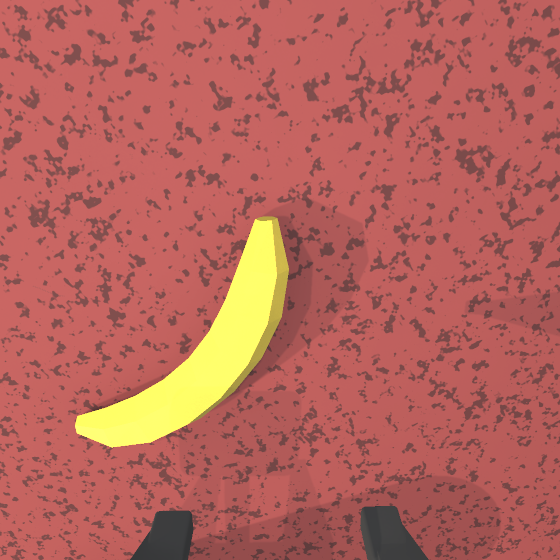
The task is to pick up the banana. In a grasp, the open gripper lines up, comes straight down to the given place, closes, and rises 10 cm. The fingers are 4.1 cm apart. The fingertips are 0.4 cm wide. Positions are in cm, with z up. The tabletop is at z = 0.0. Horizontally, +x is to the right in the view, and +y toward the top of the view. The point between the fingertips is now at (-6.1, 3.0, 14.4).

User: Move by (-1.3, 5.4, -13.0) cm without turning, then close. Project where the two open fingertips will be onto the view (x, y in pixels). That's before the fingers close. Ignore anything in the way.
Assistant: (201, 201) and (288, 199)

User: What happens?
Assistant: The fingers miss it, and close on air.

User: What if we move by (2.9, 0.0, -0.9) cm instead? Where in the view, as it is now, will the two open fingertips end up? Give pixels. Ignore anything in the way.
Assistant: (309, 489) and (464, 485)

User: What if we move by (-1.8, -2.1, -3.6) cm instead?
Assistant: (160, 475) and (283, 473)

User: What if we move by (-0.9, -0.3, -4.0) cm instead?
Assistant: (187, 424) and (311, 421)
